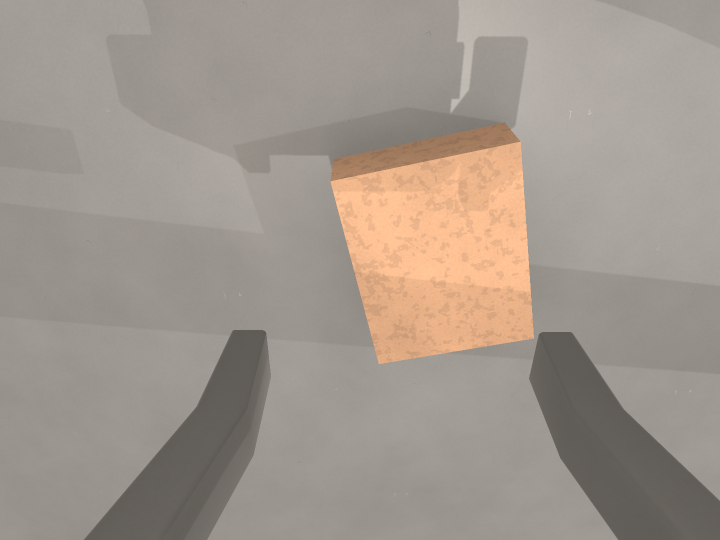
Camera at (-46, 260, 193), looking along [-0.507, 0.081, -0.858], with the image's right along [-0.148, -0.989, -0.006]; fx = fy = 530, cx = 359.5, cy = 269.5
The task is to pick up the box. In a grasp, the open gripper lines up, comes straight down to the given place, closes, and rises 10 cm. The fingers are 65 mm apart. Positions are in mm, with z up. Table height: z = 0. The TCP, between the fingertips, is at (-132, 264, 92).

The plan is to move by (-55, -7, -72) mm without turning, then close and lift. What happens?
A finger hits the box on the way in.

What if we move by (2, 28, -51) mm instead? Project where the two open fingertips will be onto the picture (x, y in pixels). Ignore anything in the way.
(207, 259) and (404, 260)

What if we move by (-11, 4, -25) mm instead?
(277, 332) and (496, 334)

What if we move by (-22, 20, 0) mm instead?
(217, 425) and (458, 427)

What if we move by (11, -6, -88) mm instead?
(312, 178) and (484, 179)
